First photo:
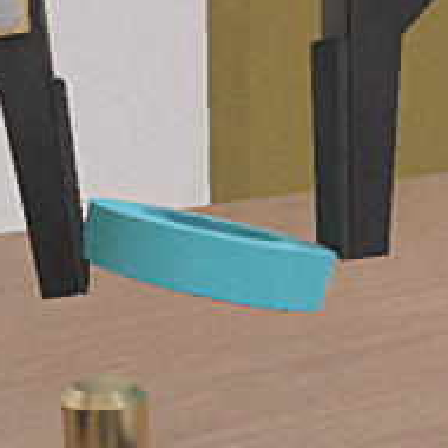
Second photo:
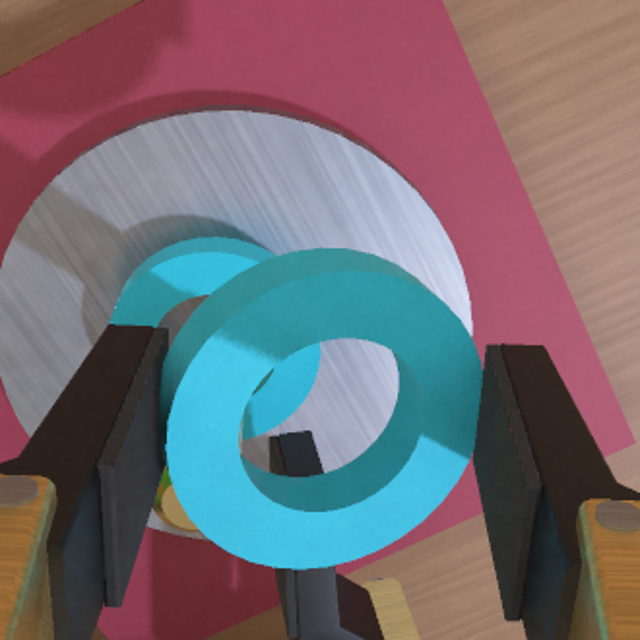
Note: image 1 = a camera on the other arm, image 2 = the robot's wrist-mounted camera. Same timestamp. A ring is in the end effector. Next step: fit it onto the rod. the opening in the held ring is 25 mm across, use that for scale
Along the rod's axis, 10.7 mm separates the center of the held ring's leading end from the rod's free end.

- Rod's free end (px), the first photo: (103, 384)
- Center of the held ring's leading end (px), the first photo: (198, 278)
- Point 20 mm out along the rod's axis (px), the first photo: (95, 253)
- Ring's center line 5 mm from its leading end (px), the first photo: (205, 249)
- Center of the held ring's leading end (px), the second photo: (313, 396)
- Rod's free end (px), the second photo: (193, 503)
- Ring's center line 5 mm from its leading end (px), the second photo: (324, 413)
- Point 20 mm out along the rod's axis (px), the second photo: (181, 587)
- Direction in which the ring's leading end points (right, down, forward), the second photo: [-0.35, -0.38, 0.85]
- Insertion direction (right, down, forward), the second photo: [-0.09, -0.42, 0.90]
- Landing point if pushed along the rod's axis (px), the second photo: (311, 362)
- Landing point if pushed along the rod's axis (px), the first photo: (199, 337)

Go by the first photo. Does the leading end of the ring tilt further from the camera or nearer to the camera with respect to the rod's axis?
Nearer

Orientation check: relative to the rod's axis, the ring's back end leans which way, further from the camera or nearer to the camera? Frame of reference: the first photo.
Further

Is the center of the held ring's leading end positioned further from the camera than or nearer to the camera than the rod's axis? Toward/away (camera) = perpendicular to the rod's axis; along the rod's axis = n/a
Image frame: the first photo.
Further

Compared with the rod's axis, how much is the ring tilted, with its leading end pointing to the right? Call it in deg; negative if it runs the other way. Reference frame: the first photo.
-15

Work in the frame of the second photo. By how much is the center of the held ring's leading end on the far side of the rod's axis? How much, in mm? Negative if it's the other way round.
-25.2

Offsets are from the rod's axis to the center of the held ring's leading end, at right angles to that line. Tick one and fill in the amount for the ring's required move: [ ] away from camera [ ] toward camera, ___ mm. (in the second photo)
Away from camera, 25.2 mm
